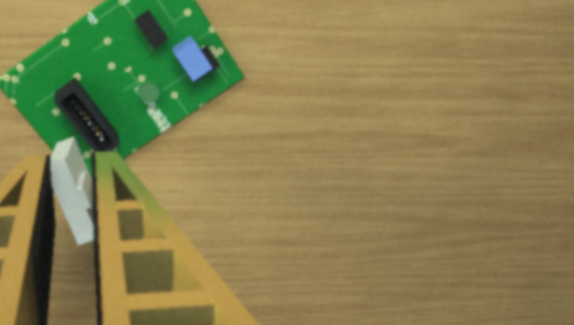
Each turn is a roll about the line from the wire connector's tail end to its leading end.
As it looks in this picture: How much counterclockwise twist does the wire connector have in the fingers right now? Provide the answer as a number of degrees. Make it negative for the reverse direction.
19
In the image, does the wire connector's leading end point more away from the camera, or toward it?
Away
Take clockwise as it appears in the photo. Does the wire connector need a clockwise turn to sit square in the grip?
Yes
